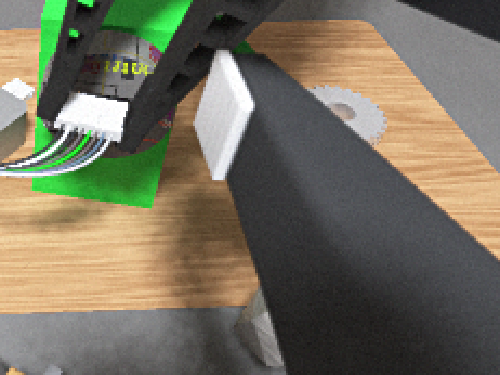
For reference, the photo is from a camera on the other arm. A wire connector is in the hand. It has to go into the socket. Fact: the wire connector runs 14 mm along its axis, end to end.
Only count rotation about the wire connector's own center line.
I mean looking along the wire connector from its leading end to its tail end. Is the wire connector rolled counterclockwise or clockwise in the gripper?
Clockwise

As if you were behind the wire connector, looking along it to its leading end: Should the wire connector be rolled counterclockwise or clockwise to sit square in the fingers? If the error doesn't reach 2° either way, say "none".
Clockwise

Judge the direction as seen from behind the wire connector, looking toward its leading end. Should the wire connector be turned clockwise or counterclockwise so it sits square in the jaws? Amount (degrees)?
Clockwise, 21°
